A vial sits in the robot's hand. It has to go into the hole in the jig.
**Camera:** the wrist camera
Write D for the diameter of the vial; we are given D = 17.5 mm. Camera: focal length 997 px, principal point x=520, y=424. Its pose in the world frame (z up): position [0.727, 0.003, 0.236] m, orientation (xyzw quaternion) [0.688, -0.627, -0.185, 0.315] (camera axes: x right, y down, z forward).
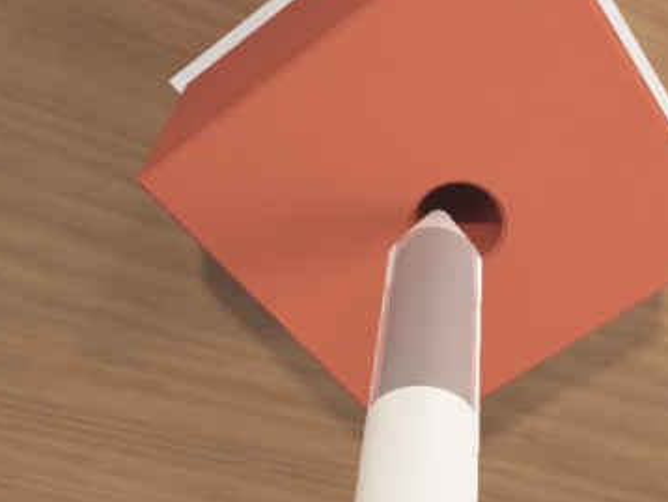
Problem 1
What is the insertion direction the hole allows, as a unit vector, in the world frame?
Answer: [-0.07, -0.07, -1.00]

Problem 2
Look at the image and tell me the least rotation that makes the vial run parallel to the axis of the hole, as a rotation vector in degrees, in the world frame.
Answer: [3, 7, -1]

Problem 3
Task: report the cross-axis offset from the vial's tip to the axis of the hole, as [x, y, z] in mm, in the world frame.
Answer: [-2.2, -4.2, 0.4]

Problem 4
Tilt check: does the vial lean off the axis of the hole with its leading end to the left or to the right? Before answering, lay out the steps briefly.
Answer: Leading end at x=438, y=219
50 mm back along its center line: x=425, y=390
If it were straight, that would be at x=445, y=360
The difference has a component of 22.6 px to the left
At about 6.24 px/mm, that's 22.6 / 6.24 = 3.6 mm
Its tail end leans asin(3.6 / 50) = 4° that way, so its leading end points to the right
=> right

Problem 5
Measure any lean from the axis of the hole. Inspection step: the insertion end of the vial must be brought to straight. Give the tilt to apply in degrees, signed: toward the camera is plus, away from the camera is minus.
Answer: -7°

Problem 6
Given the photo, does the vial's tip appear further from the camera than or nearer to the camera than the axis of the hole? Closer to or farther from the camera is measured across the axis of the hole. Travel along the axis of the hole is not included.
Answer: nearer

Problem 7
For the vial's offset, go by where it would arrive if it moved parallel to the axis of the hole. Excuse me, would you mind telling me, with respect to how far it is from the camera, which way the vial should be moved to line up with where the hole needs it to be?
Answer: Farther from the camera

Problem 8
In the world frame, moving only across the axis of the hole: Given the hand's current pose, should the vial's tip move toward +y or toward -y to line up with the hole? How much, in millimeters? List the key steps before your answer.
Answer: Move to the right ≈ 3.8 mm, along [0.16, -0.99, 0.05]
Move further from the camera ≈ 2.8 mm, along [-0.99, -0.15, 0.08]
y: 3.8 × -0.99 + 2.8 × -0.15 = -4.2 mm
=> 4.2 mm -y

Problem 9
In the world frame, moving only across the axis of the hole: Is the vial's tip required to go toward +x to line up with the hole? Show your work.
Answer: Move to the right ≈ 3.8 mm, along [0.16, -0.99, 0.05]
Move further from the camera ≈ 2.8 mm, along [-0.99, -0.15, 0.08]
x: 3.8 × 0.16 + 2.8 × -0.99 = -2.2 mm
=> no
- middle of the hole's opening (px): x=458, y=226
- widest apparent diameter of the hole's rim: 89 px
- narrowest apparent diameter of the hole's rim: 81 px
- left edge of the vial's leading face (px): x=427, y=219
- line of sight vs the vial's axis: 33°
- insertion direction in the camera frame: [-0.09, -0.61, 0.79]
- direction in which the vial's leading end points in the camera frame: [-0.02, -0.70, 0.71]
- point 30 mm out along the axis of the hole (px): x=464, y=302
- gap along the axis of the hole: 2.1 mm
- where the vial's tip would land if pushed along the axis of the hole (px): x=438, y=215
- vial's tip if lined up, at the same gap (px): x=458, y=231
